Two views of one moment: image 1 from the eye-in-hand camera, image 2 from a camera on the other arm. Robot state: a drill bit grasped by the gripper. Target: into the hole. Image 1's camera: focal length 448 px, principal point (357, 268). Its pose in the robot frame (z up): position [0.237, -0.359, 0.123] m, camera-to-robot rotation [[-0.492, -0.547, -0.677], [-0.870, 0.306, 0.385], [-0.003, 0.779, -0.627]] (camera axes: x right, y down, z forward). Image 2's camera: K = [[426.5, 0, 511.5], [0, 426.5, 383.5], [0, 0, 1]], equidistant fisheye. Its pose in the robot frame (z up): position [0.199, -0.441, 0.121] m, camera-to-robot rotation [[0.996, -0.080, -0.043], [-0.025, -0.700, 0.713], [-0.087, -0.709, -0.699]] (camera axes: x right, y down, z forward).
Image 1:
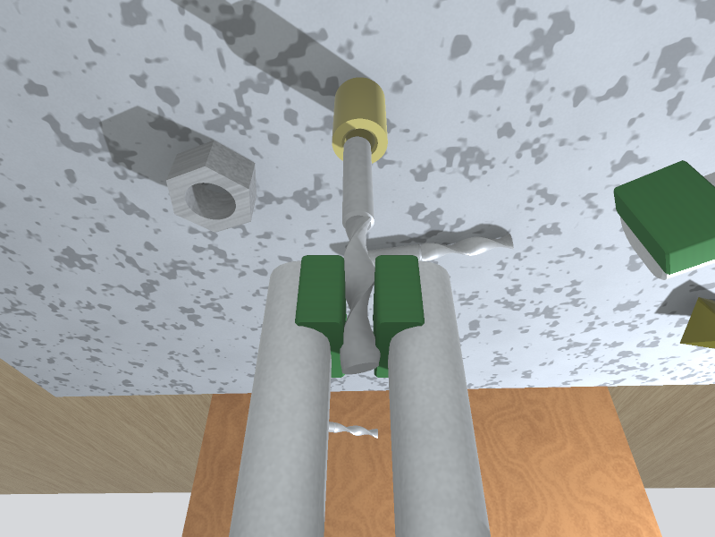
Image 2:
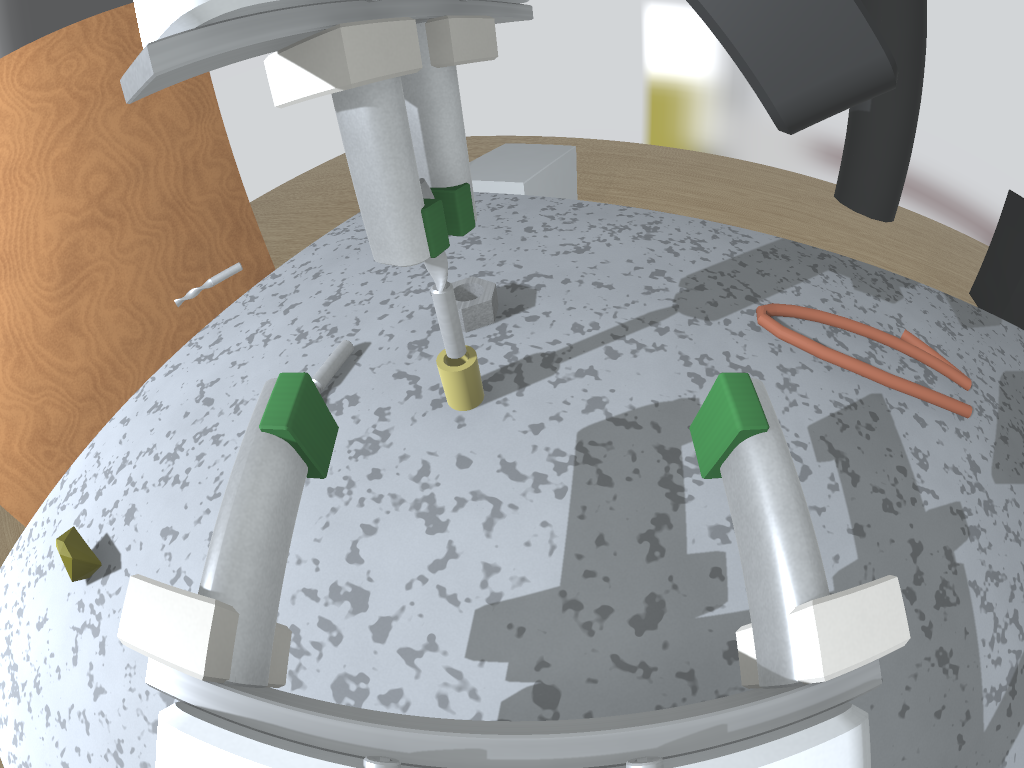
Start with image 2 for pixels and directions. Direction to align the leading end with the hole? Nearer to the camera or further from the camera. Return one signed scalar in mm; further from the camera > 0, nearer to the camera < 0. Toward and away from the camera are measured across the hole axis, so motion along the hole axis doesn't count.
-1
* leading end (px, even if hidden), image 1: (357, 146)
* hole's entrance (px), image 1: (359, 143)
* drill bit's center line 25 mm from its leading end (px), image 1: (358, 211)
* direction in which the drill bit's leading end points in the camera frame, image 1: [-0.01, -0.78, 0.63]
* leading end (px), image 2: (456, 353)
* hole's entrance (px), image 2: (456, 357)
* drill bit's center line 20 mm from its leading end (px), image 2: (446, 308)
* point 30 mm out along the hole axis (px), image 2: (440, 288)
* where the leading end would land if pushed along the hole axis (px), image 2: (457, 356)
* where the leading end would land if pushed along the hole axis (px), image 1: (357, 143)
